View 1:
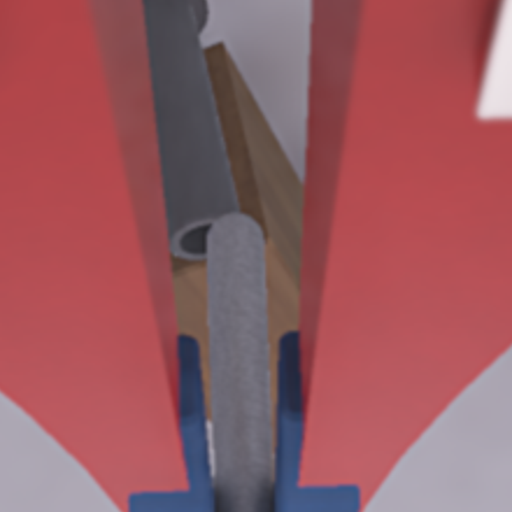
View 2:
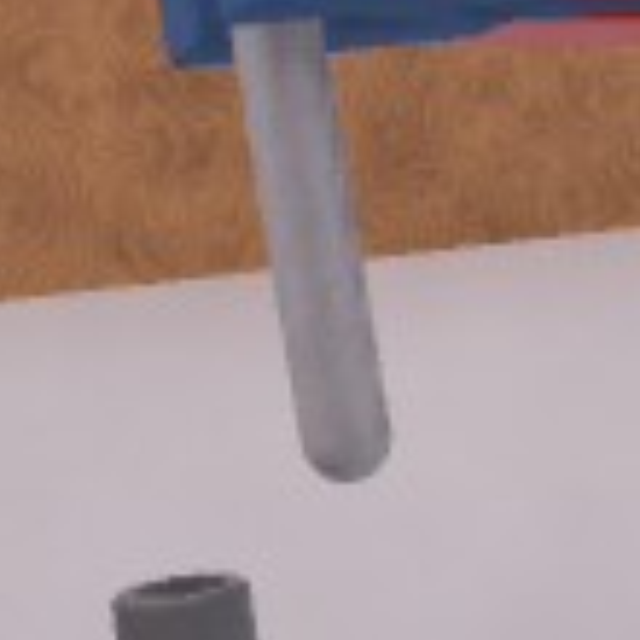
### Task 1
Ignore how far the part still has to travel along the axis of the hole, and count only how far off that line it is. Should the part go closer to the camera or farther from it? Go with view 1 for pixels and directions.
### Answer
Farther

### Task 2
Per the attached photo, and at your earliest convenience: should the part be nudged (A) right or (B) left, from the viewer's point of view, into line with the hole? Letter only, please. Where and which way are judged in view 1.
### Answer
B

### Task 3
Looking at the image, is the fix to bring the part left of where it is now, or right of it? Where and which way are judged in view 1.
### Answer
The fix is to bring it left.

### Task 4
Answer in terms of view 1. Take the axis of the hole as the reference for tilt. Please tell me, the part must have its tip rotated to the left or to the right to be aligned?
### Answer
To the left.

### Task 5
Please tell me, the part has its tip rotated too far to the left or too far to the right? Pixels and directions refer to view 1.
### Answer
Too far to the right.

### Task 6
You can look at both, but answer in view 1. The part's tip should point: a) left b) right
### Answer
a
